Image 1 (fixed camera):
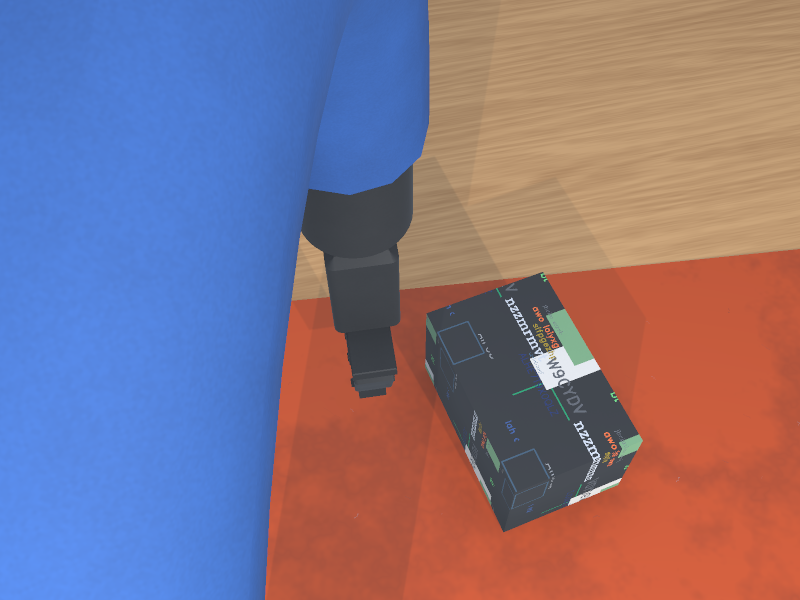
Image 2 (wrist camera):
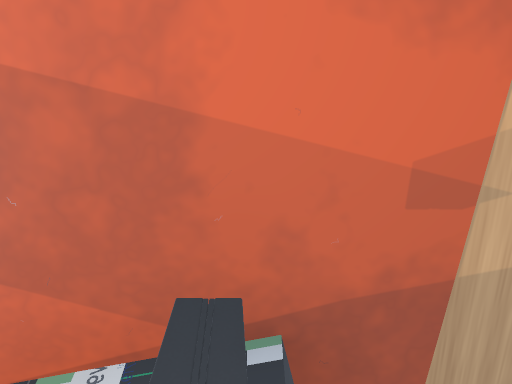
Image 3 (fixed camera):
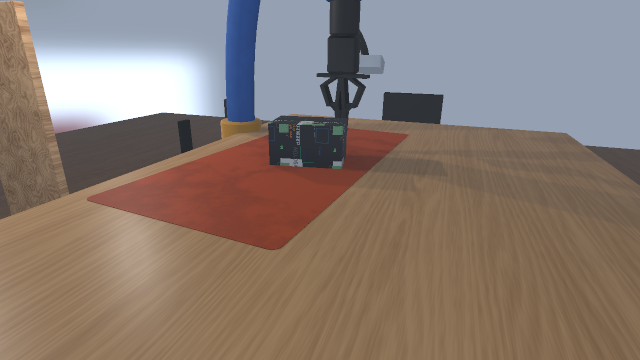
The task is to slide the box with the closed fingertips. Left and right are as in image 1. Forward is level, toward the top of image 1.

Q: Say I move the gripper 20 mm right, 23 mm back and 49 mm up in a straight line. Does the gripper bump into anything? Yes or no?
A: No
